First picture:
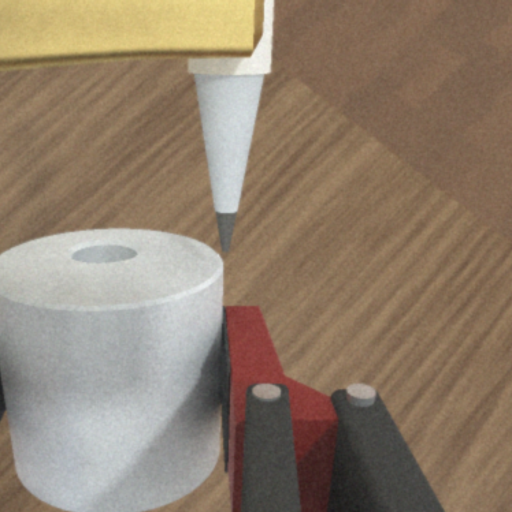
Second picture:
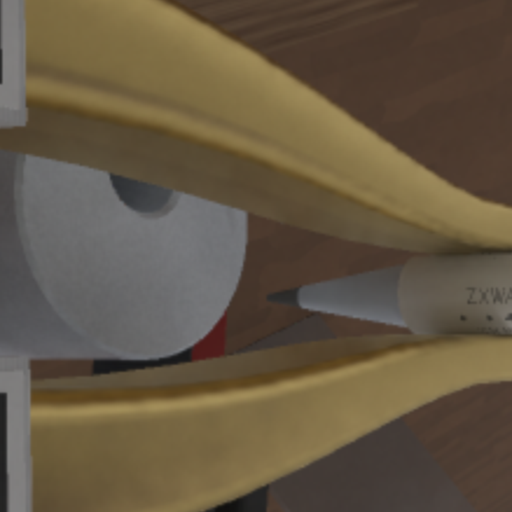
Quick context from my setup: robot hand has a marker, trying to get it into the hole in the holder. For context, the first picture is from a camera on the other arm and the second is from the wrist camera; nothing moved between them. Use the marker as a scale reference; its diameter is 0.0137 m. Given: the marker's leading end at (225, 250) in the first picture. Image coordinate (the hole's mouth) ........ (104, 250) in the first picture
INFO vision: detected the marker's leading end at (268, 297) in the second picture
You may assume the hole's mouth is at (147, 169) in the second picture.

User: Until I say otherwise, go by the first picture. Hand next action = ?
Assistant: Shift the marker 24.5 mm left and 18.5 mm farther from the camera. Then push it straight in.
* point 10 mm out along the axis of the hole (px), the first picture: (101, 205)
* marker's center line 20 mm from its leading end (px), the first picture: (227, 141)
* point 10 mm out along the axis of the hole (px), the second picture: (197, 166)
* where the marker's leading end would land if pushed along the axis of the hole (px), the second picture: (243, 298)
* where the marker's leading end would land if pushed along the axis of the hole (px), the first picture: (224, 278)
